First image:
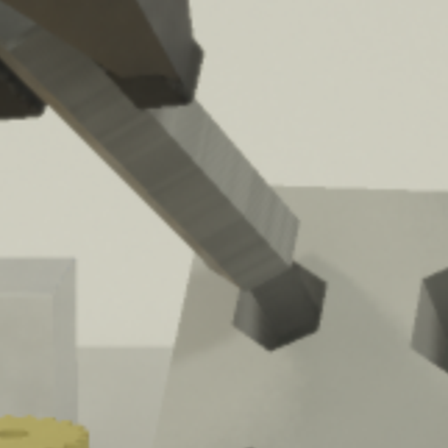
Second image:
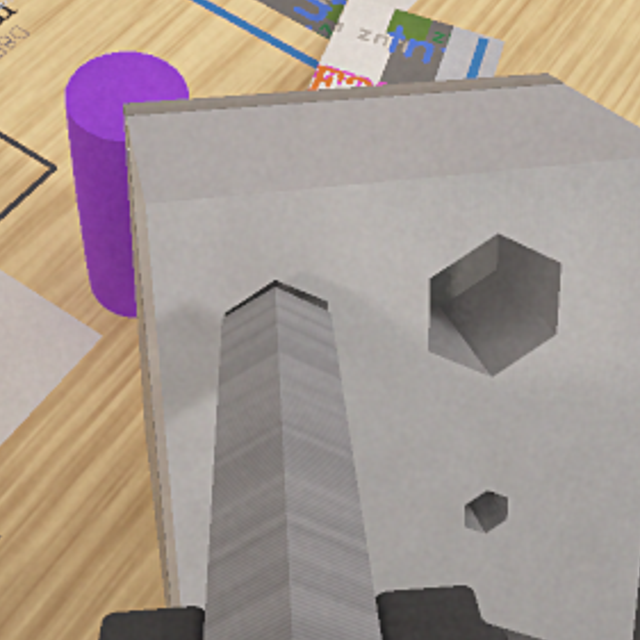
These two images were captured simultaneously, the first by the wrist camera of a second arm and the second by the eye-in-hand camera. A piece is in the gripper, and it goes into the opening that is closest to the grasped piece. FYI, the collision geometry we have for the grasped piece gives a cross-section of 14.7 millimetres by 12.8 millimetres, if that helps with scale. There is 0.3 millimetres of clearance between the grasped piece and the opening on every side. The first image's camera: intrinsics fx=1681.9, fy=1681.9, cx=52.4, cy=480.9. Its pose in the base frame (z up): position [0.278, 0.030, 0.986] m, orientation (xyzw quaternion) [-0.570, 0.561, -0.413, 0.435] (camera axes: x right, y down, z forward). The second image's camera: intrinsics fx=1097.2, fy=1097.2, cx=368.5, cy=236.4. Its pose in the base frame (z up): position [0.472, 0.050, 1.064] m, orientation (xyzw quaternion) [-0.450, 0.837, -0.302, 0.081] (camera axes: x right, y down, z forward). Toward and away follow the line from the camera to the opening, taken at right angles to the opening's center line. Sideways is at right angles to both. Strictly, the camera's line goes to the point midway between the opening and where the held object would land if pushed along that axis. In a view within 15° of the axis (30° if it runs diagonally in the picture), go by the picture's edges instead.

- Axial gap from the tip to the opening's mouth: 10.3 mm
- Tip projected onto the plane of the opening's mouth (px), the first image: [274, 276]
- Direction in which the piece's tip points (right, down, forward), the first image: [0.50, 0.33, 0.80]
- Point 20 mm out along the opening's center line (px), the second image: [309, 412]
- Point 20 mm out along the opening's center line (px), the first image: [244, 247]
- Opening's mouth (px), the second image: [277, 334]
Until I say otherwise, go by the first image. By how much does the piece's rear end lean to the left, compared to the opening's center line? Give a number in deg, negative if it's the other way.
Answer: 7
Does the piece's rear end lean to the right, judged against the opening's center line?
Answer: No
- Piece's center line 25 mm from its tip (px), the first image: [181, 165]
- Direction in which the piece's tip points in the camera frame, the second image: [-0.10, -0.37, 0.93]
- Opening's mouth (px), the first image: [279, 304]
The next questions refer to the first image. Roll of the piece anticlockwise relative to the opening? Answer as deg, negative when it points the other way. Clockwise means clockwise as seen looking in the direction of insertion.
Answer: 0
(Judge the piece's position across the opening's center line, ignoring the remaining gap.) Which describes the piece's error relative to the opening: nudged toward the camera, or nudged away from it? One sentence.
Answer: It's nudged away from the camera.
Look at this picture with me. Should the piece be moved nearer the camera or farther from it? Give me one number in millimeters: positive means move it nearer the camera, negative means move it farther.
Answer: +4.5 mm
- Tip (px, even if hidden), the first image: [257, 247]
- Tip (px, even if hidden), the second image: [277, 341]
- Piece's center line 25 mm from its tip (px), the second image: [283, 456]
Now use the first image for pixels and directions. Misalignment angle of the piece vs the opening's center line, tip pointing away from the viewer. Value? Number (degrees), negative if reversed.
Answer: -6
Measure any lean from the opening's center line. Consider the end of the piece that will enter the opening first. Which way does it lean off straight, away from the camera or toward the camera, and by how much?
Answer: Toward the camera, 6°
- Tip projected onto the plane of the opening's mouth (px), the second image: [263, 304]
